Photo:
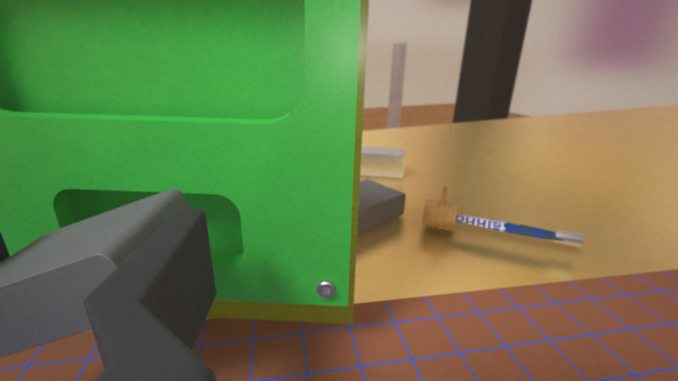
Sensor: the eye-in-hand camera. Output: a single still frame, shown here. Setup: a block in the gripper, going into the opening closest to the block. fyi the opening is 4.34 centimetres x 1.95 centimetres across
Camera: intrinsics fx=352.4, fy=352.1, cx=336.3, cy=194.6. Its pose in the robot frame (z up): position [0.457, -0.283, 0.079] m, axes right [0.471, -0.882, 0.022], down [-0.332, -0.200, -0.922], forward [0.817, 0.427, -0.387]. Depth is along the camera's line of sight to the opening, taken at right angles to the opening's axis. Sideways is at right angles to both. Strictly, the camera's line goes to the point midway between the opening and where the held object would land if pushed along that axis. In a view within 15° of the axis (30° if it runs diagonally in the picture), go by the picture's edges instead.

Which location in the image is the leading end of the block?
(122, 234)
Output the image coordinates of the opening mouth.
(149, 230)
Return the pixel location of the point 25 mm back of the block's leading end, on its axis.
(36, 308)
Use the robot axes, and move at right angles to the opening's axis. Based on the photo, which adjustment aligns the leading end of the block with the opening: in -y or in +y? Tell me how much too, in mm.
-y, 5 mm
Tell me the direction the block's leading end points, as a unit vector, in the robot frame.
[0.88, 0.47, 0.00]
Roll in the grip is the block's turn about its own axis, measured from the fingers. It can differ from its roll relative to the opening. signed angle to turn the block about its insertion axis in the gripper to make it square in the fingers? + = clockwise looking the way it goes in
+21.0°
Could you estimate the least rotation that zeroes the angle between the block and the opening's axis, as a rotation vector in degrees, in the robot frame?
[0, 0, -2]
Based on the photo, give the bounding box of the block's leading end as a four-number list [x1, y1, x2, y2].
[40, 185, 205, 276]
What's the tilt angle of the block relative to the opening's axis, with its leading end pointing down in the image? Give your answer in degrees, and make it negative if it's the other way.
-1.4
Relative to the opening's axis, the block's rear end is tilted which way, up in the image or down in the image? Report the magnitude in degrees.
Down, 1.4°
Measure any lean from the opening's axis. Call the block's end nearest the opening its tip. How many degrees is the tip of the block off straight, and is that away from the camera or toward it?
1.7°, away from the camera
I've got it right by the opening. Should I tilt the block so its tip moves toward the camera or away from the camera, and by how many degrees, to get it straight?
Tip toward the camera, 1.7°
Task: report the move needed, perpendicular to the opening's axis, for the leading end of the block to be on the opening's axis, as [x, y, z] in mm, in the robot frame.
[2.3, -4.7, 0.2]
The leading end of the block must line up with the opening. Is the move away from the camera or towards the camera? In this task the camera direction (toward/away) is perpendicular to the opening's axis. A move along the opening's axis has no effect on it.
Towards
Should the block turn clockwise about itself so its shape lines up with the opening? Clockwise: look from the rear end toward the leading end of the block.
Yes
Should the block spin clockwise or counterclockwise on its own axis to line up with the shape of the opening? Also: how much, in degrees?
Clockwise, 21.0°
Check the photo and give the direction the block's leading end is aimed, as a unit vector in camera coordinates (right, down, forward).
[0.00, -0.39, 0.92]
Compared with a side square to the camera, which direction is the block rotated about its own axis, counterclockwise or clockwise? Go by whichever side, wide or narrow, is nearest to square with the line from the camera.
Clockwise
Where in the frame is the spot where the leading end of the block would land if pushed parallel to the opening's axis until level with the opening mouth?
(128, 229)
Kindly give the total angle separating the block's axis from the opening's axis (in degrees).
2.2°
